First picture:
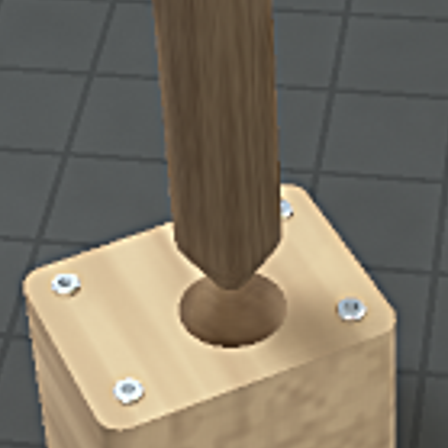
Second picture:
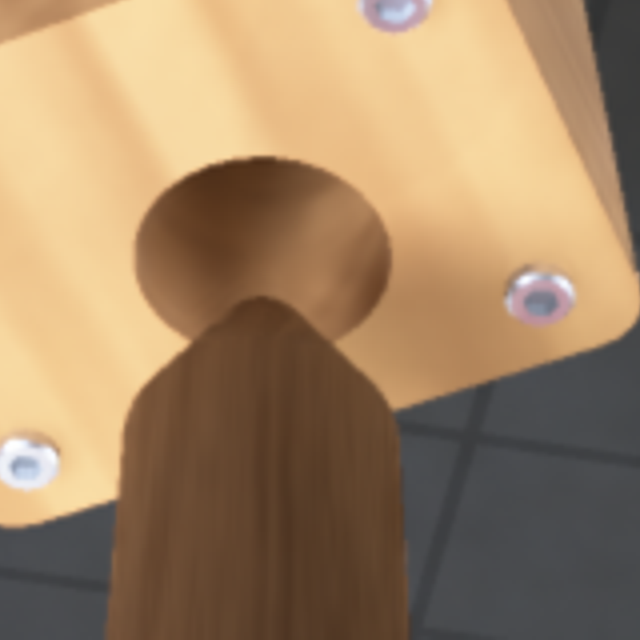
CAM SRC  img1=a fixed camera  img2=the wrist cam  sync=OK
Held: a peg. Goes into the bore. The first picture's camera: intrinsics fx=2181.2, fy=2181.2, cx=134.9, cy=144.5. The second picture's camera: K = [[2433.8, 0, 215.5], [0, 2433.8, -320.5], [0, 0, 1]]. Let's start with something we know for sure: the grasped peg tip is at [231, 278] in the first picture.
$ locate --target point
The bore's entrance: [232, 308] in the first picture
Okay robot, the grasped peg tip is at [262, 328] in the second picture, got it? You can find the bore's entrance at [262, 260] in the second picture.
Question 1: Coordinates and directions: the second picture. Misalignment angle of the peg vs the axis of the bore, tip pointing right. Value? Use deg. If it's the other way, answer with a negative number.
0
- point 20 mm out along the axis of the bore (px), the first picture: [226, 203]
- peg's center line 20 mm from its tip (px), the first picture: [224, 171]
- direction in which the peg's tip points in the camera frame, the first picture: [0.08, 0.75, 0.66]
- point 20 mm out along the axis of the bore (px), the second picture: [260, 520]
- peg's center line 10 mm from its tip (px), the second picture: [260, 460]
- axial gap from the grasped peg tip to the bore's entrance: 5.9 mm
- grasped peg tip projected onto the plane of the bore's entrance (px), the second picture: [262, 259]
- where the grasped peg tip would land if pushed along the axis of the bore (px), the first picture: [233, 307]

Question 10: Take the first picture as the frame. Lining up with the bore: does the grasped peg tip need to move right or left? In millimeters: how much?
0.0 mm
